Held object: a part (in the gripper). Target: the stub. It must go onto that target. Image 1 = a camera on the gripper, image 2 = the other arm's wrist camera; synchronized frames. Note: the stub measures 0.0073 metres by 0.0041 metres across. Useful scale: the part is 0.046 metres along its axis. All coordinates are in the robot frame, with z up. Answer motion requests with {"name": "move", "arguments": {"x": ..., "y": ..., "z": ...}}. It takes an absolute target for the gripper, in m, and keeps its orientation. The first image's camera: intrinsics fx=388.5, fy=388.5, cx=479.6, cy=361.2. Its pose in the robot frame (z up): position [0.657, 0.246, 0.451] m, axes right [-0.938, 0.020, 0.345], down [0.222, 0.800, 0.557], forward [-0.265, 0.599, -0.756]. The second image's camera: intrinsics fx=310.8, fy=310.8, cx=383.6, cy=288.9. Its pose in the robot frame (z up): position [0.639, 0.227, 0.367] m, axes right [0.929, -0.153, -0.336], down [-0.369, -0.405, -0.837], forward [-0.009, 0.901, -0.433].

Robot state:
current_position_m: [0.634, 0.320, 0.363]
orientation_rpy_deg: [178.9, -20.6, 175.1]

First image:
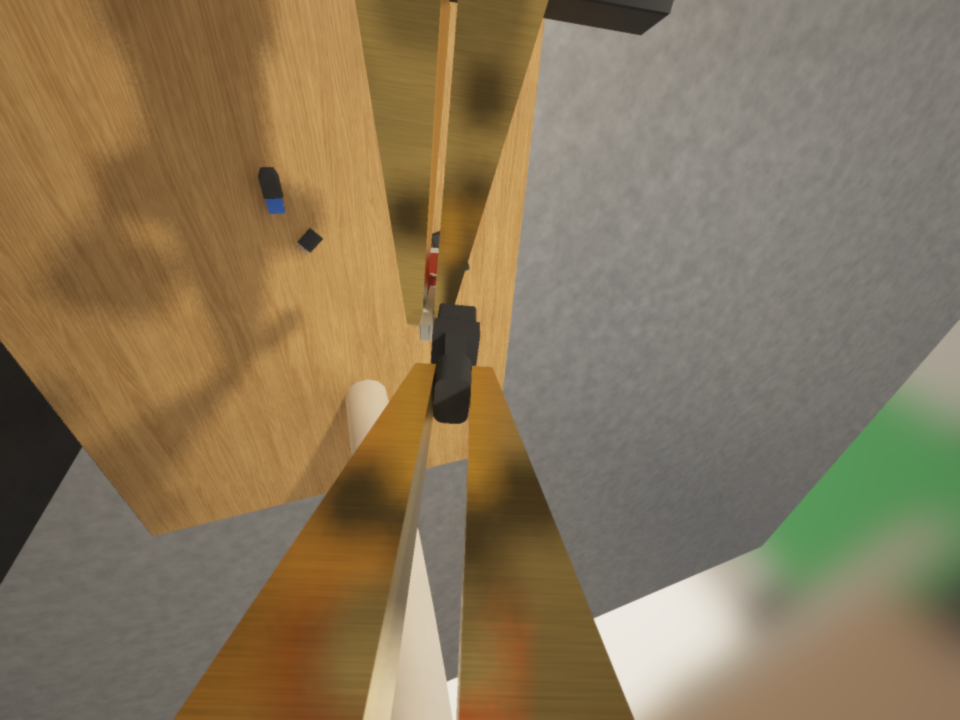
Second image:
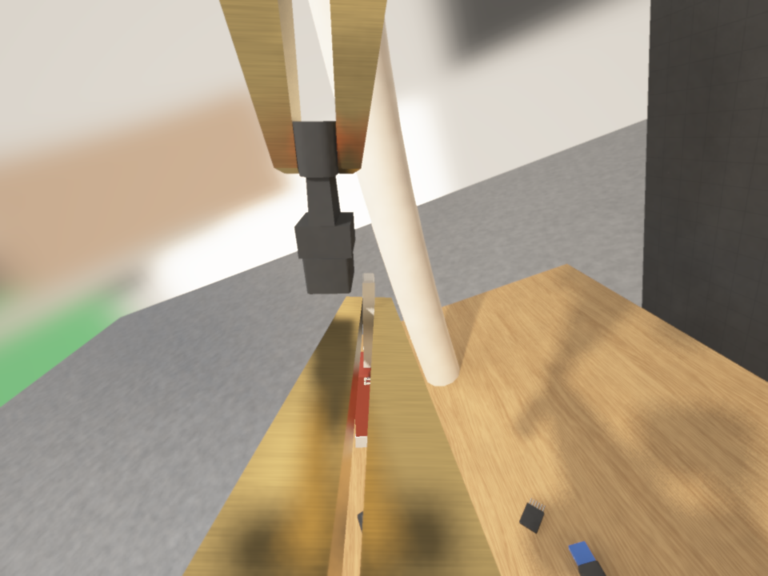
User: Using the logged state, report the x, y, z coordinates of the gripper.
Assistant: [0.634, 0.320, 0.363]
